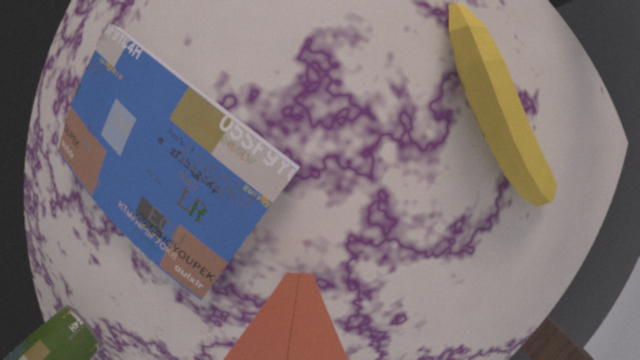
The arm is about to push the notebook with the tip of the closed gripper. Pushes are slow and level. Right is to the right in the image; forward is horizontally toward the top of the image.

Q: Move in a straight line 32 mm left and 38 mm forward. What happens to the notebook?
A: It slides along with almost no turn.
